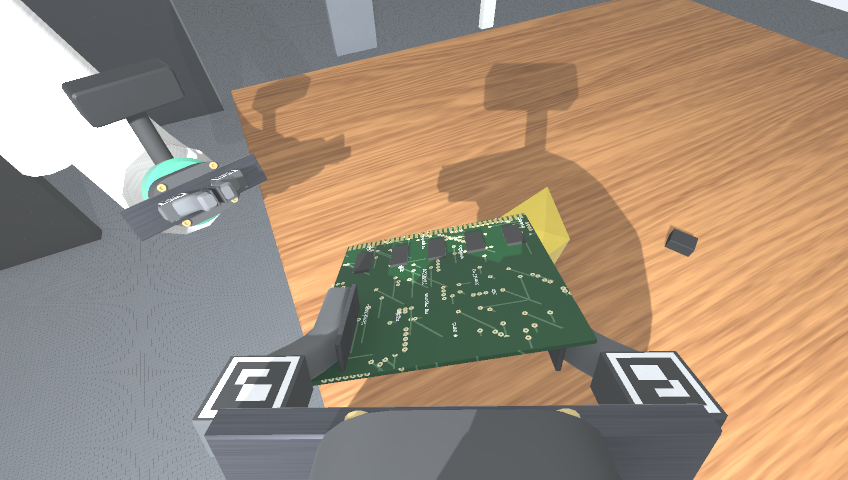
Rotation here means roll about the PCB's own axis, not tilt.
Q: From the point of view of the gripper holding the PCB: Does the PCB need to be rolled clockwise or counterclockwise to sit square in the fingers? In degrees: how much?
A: clockwise, 11 degrees
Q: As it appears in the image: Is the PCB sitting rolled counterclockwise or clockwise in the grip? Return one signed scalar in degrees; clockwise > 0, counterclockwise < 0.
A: -11
